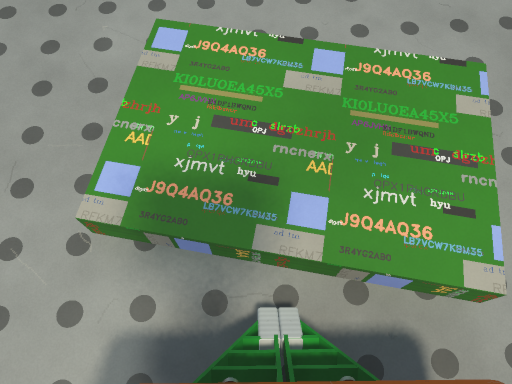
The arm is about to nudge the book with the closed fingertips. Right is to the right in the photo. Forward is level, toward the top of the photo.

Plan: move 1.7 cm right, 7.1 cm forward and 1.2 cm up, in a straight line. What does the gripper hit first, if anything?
The book

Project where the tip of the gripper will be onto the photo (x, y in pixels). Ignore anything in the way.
[310, 155]
